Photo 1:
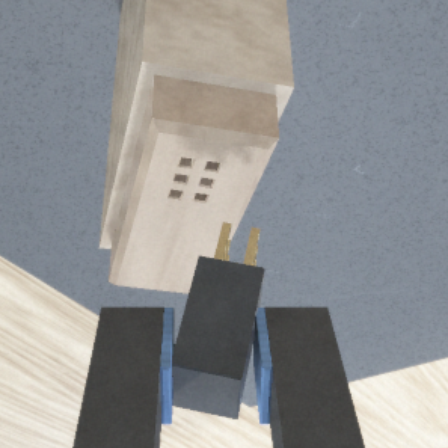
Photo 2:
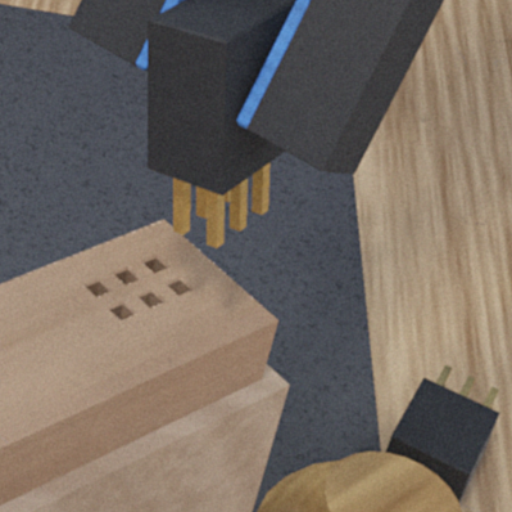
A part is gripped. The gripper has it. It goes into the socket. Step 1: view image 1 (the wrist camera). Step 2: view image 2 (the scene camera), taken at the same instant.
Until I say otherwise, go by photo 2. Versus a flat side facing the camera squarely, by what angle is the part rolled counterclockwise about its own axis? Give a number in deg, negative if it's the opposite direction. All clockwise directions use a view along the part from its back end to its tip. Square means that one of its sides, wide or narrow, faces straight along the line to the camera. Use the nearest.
-33
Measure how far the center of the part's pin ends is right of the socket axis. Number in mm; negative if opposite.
8.4
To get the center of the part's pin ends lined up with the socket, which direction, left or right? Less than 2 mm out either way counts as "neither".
left
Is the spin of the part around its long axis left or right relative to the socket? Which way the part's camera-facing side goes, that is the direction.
right
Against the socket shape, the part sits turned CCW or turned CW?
CCW
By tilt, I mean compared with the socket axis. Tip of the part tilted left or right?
Right
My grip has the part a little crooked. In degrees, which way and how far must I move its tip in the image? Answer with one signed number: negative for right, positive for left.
11°
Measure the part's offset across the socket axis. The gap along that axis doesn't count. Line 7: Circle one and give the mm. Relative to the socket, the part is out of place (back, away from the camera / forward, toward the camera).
Forward, toward the camera, 2.3 mm
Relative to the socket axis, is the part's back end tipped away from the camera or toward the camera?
away
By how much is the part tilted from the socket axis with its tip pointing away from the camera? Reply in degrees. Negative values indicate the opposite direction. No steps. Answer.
-6
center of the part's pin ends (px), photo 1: (240, 243)
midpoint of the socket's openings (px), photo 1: (193, 181)
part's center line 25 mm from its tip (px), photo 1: (211, 368)
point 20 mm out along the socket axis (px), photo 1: (192, 269)
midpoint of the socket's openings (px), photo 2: (139, 286)
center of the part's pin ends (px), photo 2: (221, 220)
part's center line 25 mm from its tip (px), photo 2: (224, 41)
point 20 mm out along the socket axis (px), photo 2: (164, 168)
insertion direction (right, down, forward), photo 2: [-0.12, 0.83, 0.54]
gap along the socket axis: 15.8 mm
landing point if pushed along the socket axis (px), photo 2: (198, 313)
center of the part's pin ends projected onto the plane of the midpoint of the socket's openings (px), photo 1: (237, 175)
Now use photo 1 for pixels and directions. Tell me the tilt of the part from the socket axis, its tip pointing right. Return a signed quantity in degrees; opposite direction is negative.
12
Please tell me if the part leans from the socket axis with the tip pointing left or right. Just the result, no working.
right
